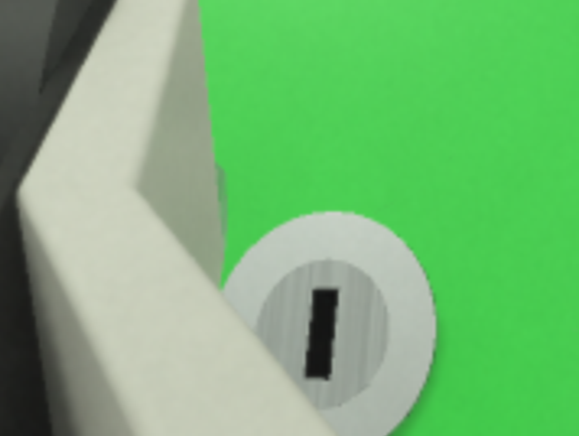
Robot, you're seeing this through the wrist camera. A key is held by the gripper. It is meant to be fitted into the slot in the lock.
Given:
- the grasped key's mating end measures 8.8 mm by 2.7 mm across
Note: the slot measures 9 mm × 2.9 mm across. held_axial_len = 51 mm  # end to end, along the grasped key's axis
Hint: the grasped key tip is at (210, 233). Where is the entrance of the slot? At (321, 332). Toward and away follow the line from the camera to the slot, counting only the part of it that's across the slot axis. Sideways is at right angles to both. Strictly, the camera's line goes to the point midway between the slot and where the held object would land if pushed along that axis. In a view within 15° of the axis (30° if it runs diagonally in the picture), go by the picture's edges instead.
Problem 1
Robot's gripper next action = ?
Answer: Tilt the key's back end 6° farther from the camera, pivoting on its leading end. Move the key 2.3 mm down in the image. Then guide it straight in.
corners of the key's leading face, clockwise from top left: (196, 217), (228, 217), (225, 250), (192, 250)
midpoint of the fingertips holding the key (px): (99, 121)
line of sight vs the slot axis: 17°
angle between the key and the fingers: 50°
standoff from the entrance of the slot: 41.9 mm
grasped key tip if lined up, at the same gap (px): (195, 260)
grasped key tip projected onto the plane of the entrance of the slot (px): (332, 312)
